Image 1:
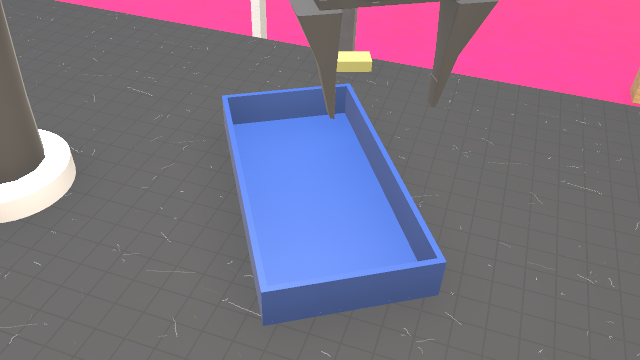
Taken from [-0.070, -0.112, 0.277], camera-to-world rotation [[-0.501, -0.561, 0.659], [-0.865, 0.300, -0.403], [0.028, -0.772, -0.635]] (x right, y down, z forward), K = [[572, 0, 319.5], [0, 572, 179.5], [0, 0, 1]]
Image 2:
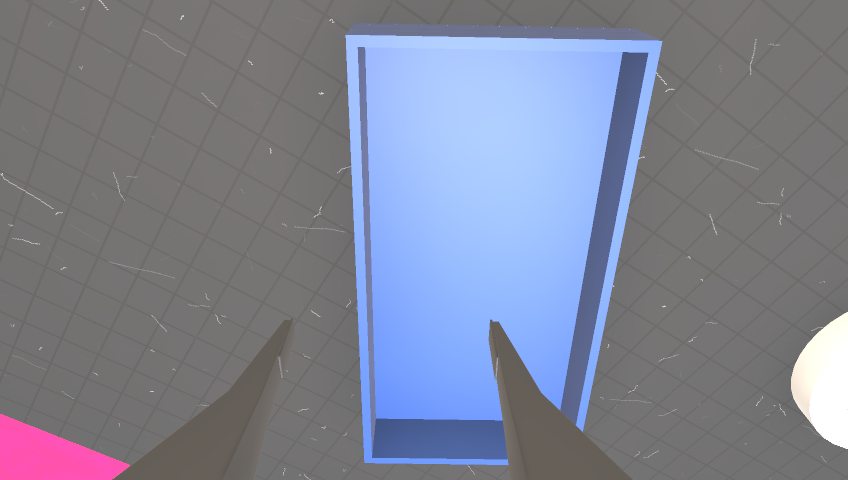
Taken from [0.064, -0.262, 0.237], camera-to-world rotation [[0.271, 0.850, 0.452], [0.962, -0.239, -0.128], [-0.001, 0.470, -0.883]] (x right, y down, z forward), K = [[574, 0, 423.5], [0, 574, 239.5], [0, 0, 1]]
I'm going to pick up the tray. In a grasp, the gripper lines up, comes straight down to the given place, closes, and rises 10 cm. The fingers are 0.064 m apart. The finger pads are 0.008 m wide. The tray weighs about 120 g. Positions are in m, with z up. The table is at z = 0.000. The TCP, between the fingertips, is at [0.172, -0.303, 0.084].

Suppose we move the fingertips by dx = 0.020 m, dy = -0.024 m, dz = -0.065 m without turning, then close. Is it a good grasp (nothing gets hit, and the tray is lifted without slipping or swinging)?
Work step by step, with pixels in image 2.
Open fingertips: [289, 287] and [432, 288]
Their height above the table: 0.020 m
Way in: clear.
The fingers overlap it by 0.010 m from their tips.
Width at the pads: 0.003 m
Once gripped, the pads press on it head-on.
Weight: about 120 g
Center of mass: [479, 268], 0.053 m horizontally from the middle of where it's gripped
The pads can hold that.
Answer: Yes.

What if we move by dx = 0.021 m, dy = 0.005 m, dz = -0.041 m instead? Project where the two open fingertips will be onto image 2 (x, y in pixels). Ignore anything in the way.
[344, 304] and [502, 305]

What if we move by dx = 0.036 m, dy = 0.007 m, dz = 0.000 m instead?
[349, 403] and [529, 404]
